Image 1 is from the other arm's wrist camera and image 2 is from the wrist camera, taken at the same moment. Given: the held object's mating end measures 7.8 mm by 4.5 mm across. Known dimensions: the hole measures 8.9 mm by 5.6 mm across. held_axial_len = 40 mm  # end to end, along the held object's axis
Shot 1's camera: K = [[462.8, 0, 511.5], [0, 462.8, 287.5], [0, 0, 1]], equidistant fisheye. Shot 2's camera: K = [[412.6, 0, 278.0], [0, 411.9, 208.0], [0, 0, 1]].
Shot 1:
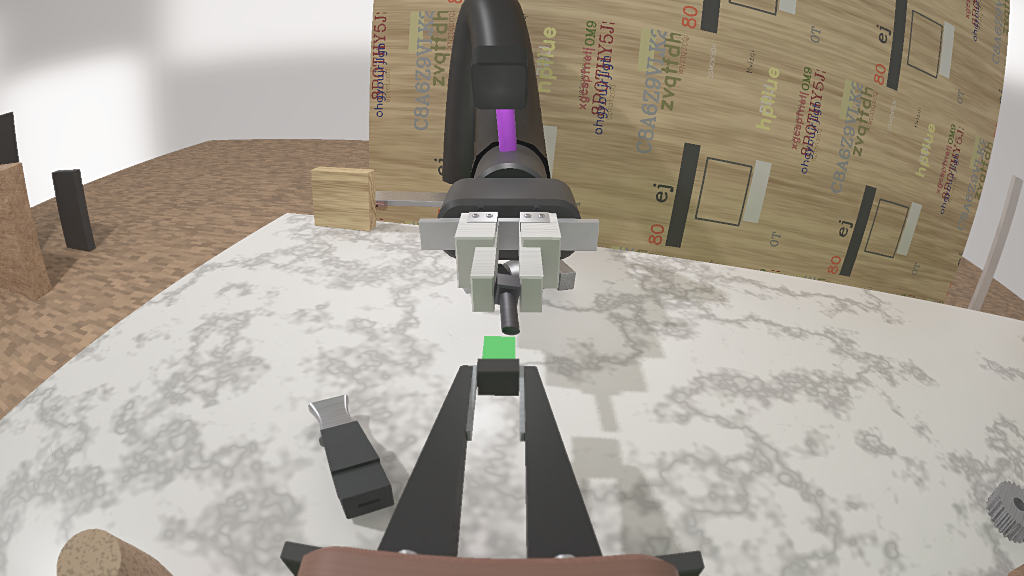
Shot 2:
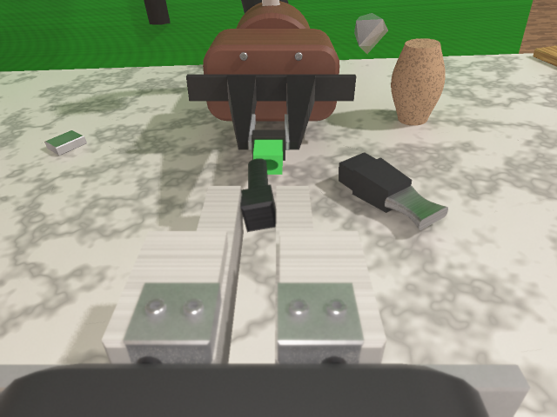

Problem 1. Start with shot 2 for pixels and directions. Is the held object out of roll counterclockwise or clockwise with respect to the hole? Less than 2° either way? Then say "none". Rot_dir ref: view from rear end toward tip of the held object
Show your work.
Across its tip, its midline runs from (248, 165) to (266, 161)
Matched to the hole, that would run from (248, 163) to (266, 163)
So it's rolled about 10° counterclockwise
Answer: Counterclockwise
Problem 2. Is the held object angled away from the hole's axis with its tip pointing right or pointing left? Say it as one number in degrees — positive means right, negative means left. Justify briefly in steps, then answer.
Tip at (257, 163)
30 mm back along its center line: (258, 202)
If it were straight, that would be at (253, 202)
The difference has a component of 5.2 px right
At about 2.79 px/mm, that's 5.2 / 2.79 = 1.9 mm
Its rear end leans asin(1.9 / 30) = 4° that way, so its tip points left
Answer: -4
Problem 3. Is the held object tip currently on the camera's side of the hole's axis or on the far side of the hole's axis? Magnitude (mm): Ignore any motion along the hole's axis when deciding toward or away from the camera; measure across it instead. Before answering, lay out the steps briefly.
Shot 2: tip at (257, 163), hole at (268, 165)
Shot 1: tip at (510, 330), hole at (499, 345)
Let g be the gap along the axis, d the offset away from shot 2's camera, and s the offset to the right in shot 2
s ≈ -4.6 mm
In shot 2 it looks -0.5 mm out along the axis: 0.47 g + 0.88 d + 0.02 s = -0.5
In shot 1 it looks 6.2 mm out along the axis: 0.6 g - 0.79 d - 0.1 s = 6.2
Solving: g = 5.3 mm, d = -3.3 mm
Answer: Camera's side, 3.3 mm
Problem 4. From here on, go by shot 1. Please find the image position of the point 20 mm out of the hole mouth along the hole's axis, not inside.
(501, 318)
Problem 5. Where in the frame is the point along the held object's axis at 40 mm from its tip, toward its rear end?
(506, 283)
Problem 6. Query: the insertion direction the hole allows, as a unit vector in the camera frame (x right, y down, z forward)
[-0.01, 0.50, -0.87]
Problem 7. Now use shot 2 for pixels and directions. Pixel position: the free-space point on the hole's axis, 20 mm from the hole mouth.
(266, 188)
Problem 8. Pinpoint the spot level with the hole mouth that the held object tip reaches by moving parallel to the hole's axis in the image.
(257, 157)
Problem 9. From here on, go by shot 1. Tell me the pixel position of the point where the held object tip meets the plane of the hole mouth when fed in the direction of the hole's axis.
(510, 338)
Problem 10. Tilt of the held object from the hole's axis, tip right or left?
Right
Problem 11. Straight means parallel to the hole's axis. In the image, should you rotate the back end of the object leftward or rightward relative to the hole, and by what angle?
Rightward, 4°
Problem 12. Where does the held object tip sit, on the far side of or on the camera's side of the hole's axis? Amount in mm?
Camera's side, 3.7 mm
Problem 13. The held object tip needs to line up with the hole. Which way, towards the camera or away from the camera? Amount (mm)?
Away, 3.7 mm
